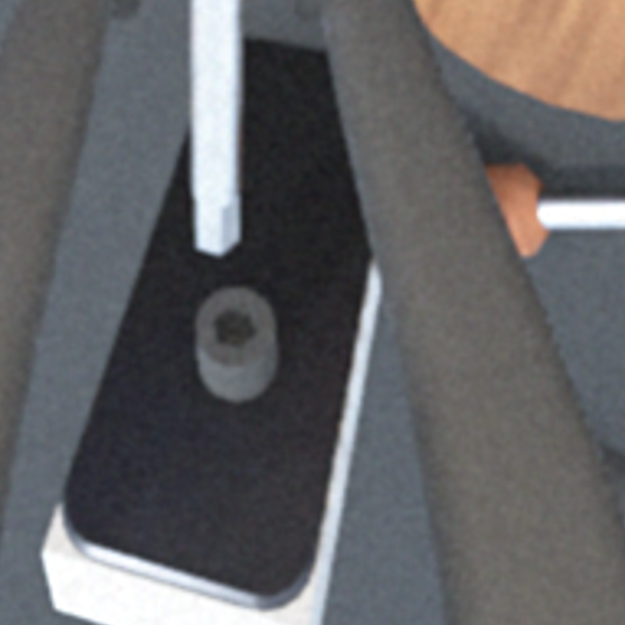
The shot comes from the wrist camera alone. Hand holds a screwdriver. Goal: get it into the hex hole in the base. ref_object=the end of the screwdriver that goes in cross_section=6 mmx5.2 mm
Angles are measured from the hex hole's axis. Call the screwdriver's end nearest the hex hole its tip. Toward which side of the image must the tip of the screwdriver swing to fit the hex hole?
Right

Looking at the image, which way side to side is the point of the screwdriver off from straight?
Left

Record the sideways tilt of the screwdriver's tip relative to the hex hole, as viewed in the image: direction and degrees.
Left, 3°

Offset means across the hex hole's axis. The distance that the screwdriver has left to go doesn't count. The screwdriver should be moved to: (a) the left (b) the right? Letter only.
b

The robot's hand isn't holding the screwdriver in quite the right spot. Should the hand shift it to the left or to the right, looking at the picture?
It should shift it to the right.

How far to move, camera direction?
4.2 mm away from the camera.
